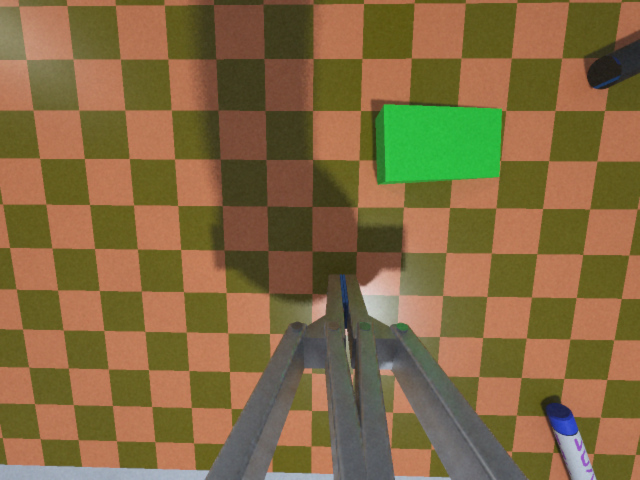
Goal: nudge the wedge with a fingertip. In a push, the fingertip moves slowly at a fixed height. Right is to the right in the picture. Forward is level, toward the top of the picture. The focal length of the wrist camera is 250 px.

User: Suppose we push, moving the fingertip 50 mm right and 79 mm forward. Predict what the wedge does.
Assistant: It slides along with almost no turn.

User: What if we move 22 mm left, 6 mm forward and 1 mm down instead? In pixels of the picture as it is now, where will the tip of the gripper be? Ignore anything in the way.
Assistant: [303, 276]

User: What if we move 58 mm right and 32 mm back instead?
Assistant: [438, 338]

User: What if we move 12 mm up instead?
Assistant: [343, 294]

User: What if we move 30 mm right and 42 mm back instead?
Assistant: [391, 354]
